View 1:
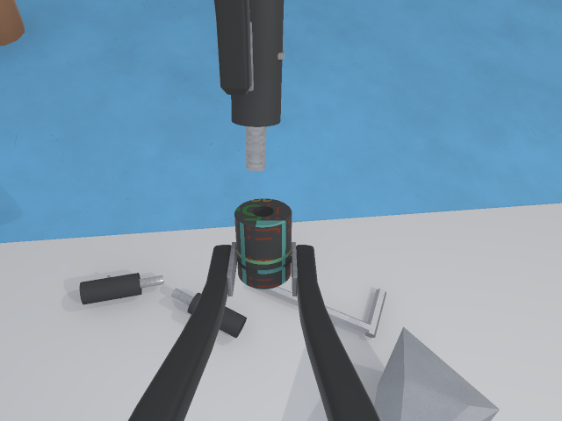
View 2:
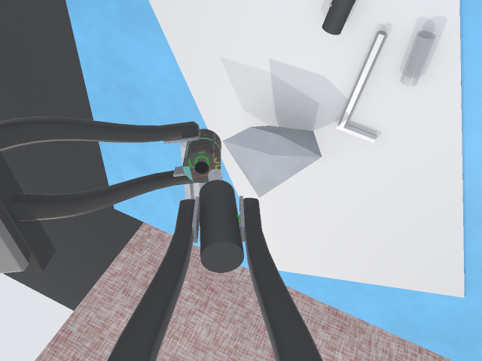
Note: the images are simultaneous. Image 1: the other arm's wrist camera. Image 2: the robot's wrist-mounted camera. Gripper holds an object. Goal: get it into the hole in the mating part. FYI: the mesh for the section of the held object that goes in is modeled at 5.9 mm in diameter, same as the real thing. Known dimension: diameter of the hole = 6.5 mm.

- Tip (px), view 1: (255, 168)
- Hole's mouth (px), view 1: (263, 211)
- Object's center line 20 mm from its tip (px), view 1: (256, 100)
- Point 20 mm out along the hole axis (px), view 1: (261, 148)
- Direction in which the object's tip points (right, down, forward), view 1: [-0.03, 0.90, 0.43]
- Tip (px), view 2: (215, 174)
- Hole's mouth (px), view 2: (201, 167)
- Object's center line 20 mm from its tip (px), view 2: (217, 203)
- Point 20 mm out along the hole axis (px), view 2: (198, 193)
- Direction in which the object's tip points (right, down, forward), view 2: [-0.10, -0.56, 0.82]
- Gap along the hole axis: 11.0 mm
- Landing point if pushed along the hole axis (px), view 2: (215, 161)
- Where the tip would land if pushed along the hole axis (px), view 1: (256, 200)

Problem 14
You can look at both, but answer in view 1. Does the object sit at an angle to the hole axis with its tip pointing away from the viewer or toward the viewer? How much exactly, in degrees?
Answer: 4 degrees toward

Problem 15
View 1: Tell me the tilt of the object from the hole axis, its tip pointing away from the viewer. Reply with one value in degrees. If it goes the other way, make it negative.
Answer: -4

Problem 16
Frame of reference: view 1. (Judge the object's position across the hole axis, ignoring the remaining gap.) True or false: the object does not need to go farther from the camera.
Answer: True

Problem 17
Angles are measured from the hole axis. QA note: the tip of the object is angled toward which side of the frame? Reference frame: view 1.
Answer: Left
